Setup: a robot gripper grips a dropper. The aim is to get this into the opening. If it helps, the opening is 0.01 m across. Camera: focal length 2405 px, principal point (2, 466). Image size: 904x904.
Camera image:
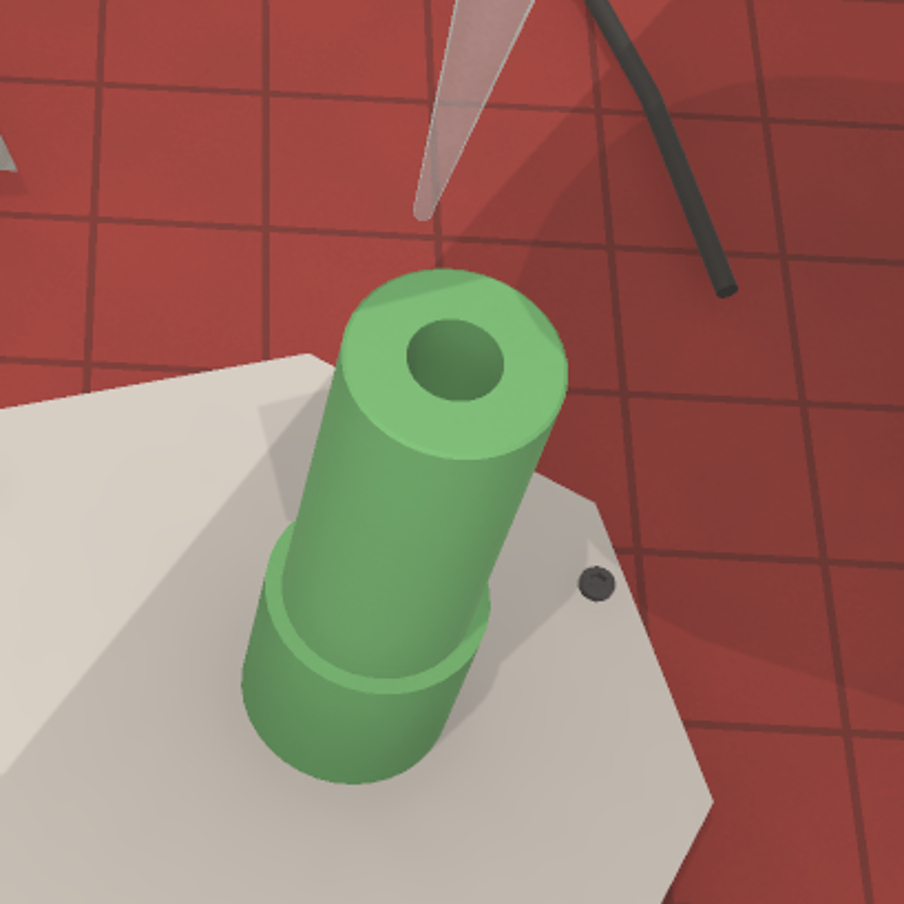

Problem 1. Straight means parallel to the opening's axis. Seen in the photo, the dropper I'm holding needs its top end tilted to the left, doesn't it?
Yes

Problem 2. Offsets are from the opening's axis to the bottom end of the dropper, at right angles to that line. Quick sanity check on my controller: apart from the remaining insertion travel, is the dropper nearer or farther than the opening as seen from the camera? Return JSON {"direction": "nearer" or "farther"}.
{"direction": "farther"}

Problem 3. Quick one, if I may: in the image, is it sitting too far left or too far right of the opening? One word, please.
left

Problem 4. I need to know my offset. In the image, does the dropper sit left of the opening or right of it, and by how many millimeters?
Left of it, 7.6 mm

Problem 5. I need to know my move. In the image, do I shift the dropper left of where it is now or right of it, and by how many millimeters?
Right of it, 7.6 mm
